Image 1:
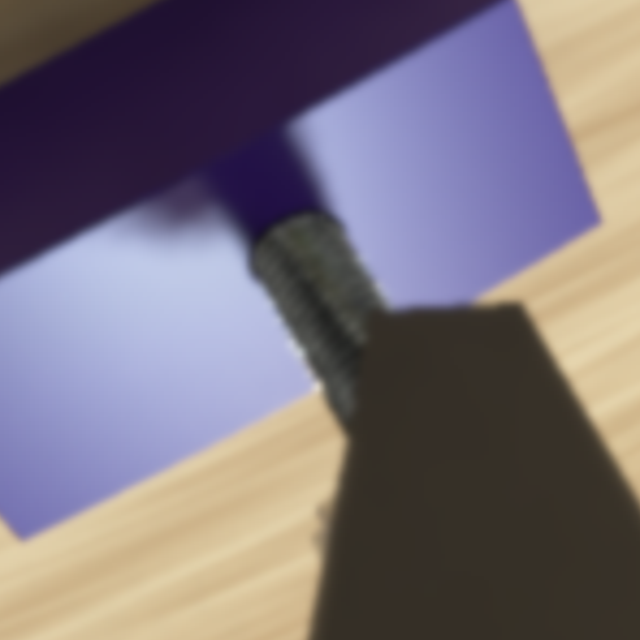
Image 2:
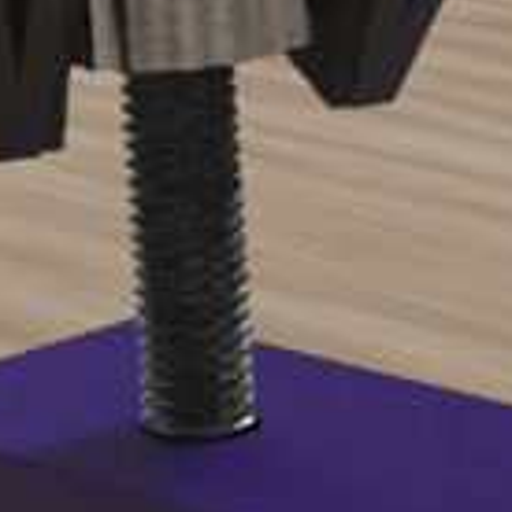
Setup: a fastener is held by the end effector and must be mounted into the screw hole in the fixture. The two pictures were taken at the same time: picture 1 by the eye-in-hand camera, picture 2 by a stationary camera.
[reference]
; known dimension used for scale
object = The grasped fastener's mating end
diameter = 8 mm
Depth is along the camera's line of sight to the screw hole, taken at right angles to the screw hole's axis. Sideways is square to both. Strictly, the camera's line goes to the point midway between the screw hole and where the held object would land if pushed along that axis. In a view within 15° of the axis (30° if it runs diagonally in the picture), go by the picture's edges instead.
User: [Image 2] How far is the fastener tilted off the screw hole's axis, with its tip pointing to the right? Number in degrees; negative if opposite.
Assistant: 0
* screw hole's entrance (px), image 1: x=297, y=250
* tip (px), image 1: x=298, y=251
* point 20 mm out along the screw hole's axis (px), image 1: x=402, y=425
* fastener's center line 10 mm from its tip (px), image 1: x=347, y=334
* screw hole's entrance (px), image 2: x=200, y=424
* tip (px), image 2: x=200, y=422
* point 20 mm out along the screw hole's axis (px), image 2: x=184, y=142
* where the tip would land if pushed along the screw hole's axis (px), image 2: x=200, y=424
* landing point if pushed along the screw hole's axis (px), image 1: x=297, y=250
